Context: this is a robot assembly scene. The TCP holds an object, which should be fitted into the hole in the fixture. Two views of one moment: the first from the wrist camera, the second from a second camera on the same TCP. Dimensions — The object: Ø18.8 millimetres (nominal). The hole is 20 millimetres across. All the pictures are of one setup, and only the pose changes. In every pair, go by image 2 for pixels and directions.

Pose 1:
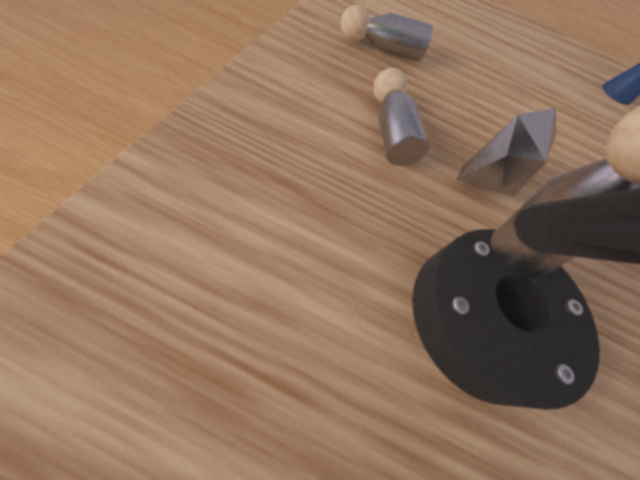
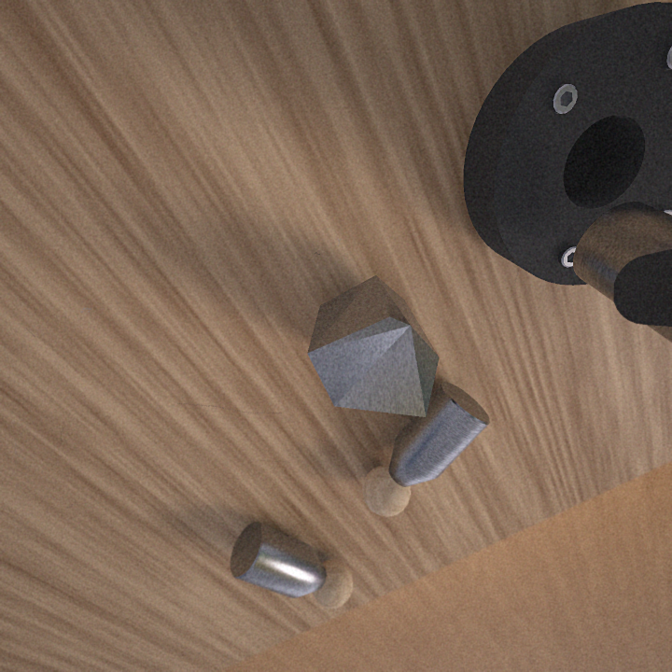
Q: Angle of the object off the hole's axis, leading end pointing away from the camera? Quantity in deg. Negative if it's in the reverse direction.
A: -6
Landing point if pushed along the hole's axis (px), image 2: (575, 229)

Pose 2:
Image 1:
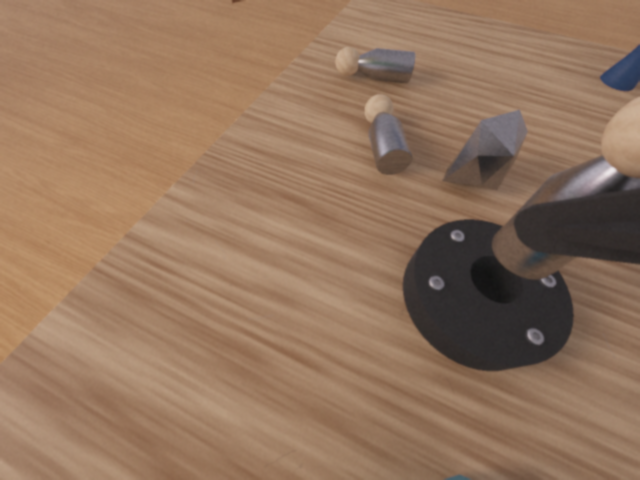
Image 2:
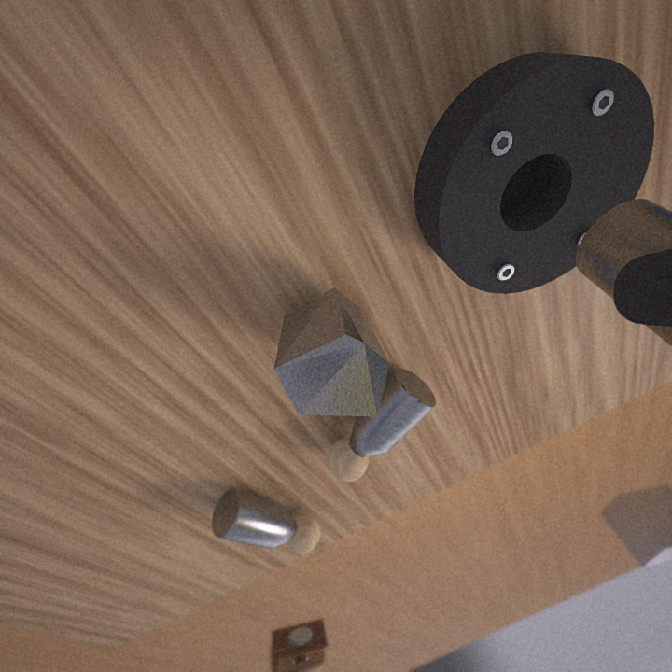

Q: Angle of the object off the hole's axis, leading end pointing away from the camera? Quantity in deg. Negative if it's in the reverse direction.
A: 1

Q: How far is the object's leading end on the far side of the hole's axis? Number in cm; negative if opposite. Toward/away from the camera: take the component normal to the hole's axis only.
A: 0.55
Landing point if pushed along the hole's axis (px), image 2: (549, 203)
